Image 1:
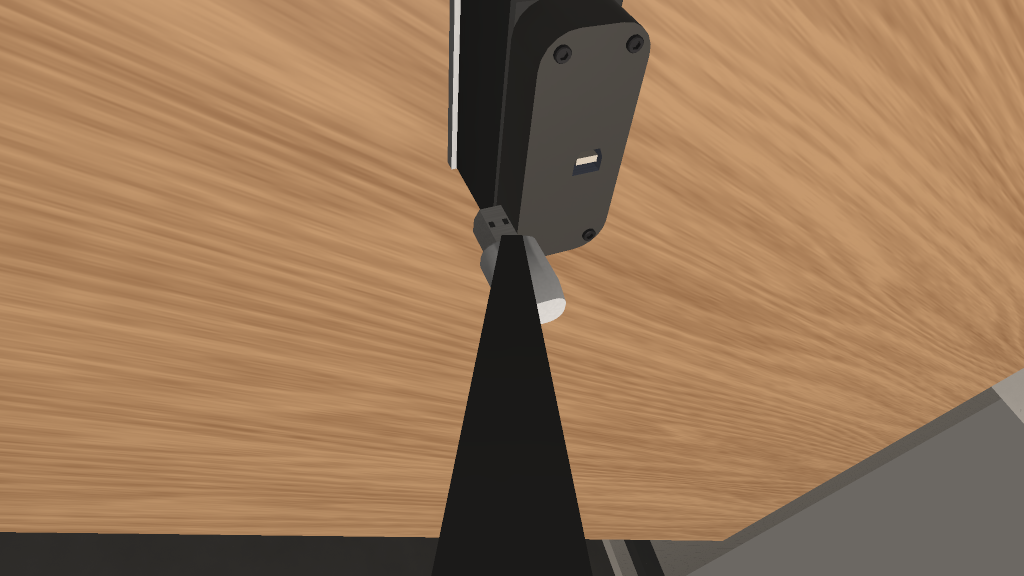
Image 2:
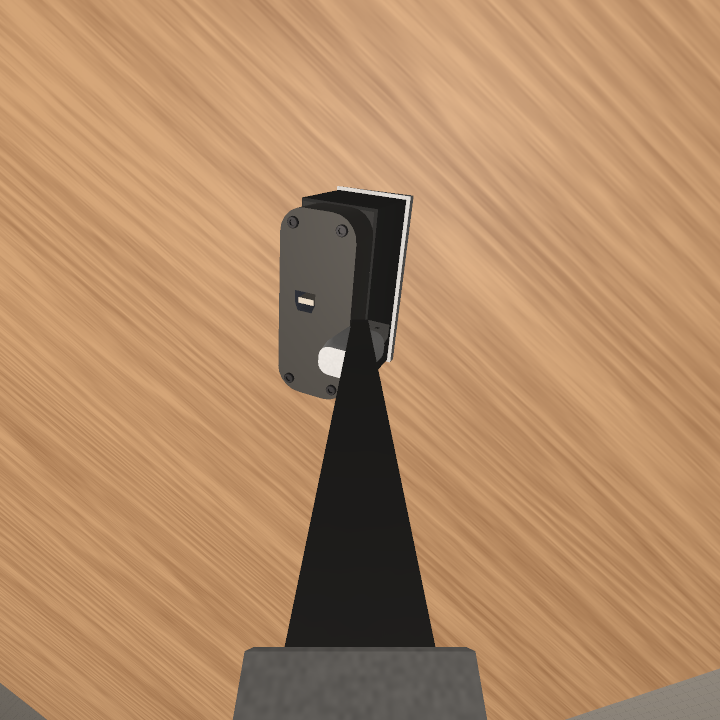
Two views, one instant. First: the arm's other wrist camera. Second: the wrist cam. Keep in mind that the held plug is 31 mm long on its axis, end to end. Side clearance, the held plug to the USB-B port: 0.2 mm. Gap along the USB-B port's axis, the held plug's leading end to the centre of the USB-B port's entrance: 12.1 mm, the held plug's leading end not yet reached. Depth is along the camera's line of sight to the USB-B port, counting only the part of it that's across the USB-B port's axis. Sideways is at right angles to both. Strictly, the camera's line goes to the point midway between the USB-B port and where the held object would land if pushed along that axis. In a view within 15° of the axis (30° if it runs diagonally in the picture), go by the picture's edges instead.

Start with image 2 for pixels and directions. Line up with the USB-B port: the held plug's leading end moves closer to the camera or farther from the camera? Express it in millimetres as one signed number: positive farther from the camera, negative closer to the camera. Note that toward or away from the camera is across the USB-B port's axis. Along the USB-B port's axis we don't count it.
25
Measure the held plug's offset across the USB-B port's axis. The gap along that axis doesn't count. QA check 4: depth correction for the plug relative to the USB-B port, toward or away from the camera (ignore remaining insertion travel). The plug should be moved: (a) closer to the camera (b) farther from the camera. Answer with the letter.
b
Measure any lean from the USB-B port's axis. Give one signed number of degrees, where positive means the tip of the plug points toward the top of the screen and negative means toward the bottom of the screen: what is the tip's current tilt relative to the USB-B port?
-2.2
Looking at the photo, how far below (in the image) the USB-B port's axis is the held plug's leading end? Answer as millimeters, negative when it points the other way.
23
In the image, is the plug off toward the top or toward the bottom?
Bottom
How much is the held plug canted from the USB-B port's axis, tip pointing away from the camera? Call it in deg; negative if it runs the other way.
1.9
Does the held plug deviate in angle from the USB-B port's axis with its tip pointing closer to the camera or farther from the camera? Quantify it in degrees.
Farther, 1.9°
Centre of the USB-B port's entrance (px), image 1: (588,161)
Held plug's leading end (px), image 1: (488,217)
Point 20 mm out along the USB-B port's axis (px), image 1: (624,209)
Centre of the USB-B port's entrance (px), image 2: (304,302)
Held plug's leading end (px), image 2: (377,332)
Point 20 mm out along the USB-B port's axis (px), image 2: (276,318)
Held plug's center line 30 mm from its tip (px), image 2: (338,362)
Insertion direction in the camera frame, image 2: [0.39, -0.38, 0.84]
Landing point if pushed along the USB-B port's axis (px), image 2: (389,321)
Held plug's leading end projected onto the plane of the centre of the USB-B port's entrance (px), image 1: (471,186)
